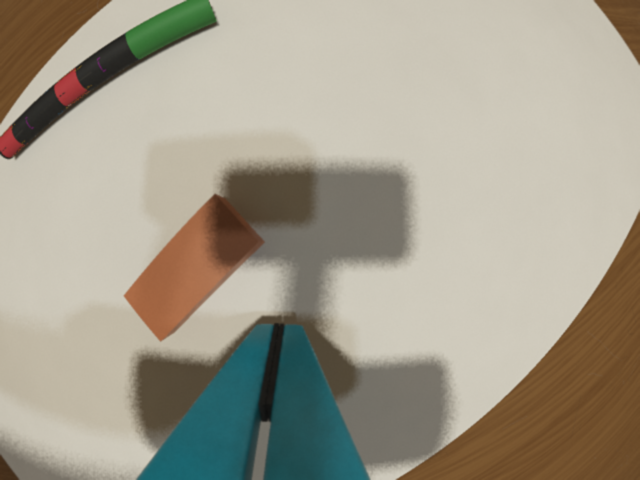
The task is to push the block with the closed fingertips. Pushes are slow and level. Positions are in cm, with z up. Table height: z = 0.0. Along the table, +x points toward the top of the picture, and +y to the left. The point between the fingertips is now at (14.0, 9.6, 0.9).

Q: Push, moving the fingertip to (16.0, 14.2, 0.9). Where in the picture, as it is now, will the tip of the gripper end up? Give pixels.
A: (157, 273)

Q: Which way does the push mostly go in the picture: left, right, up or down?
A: left

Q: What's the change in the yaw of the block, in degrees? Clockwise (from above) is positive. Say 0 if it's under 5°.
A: 45

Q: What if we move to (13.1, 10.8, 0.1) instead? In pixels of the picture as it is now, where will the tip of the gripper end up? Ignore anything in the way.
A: (252, 347)
